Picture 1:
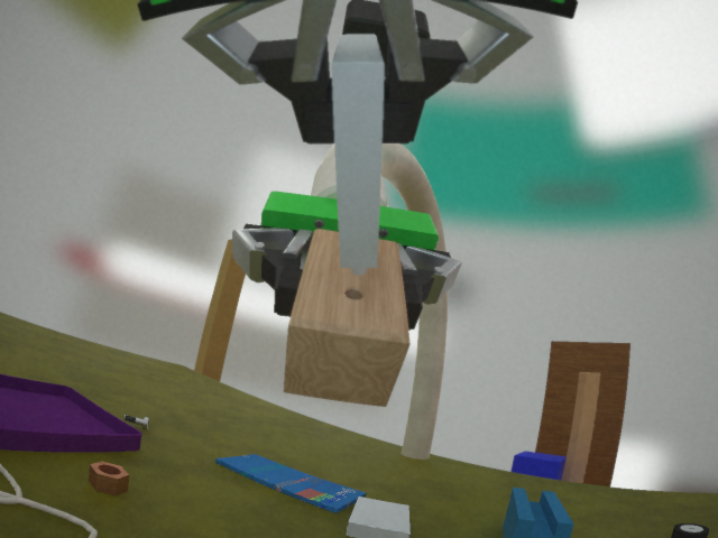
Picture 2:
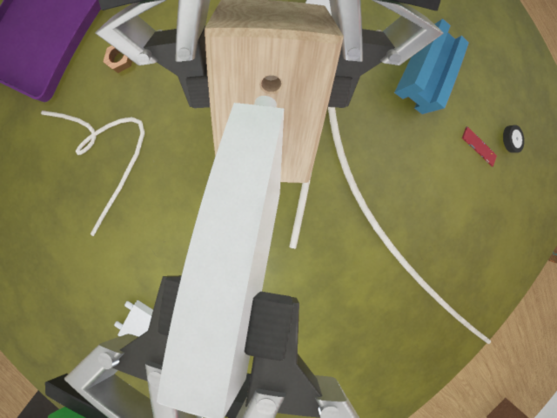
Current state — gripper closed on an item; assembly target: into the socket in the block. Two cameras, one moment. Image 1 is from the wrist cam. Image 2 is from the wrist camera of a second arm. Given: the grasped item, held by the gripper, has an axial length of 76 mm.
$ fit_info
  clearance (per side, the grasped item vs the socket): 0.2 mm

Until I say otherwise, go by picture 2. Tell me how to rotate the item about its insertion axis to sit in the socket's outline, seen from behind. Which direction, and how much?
Clockwise, 2.7 degrees

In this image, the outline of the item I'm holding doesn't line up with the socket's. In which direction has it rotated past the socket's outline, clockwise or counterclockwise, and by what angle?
Counterclockwise, 2.7°.

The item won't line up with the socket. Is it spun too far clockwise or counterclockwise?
It's spun 2.7° too far counterclockwise.

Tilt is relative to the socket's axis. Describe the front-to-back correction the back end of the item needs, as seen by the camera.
Leaning toward the camera

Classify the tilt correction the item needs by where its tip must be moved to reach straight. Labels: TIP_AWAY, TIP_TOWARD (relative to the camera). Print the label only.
TIP_AWAY

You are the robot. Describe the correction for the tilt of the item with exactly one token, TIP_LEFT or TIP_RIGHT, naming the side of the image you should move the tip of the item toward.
TIP_LEFT

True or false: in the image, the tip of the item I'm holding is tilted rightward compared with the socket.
True

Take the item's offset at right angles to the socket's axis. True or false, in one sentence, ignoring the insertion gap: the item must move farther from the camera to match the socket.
True, it must move farther from the camera.
